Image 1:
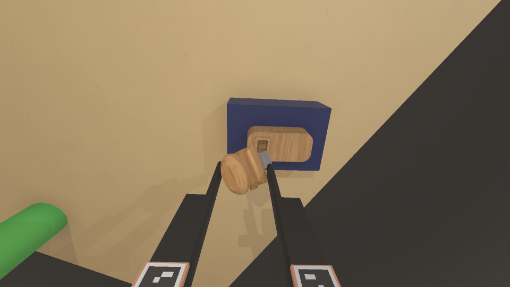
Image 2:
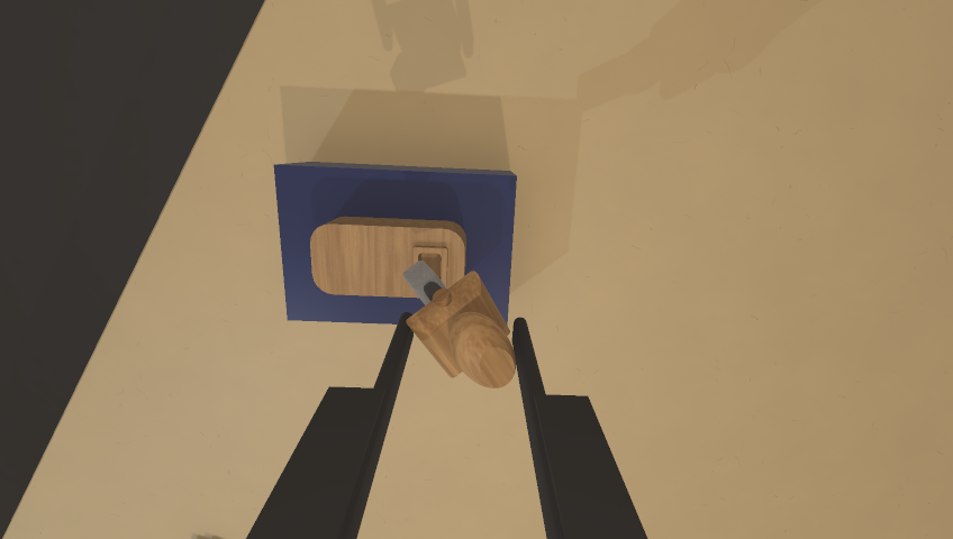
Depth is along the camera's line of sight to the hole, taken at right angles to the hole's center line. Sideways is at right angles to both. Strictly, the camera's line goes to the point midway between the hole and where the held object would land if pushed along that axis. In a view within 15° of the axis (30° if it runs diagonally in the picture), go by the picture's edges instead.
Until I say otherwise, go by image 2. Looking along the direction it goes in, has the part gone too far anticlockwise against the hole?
Yes

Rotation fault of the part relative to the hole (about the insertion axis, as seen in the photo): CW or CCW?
CCW

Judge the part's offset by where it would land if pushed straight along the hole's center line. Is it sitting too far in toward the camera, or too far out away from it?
Too far in toward the camera

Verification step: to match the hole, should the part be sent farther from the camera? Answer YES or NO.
YES

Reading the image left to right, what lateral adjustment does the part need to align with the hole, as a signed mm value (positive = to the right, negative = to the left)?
+2.7 mm

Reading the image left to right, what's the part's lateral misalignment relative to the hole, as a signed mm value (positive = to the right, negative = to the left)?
-2.7 mm

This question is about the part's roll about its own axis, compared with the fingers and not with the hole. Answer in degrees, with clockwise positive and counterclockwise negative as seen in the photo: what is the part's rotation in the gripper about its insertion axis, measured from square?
-29.7°

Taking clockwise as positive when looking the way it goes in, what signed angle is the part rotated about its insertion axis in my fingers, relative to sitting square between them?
-29.7°

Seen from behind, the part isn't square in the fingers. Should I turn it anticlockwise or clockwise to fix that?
clockwise

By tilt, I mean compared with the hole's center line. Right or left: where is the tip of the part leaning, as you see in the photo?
left
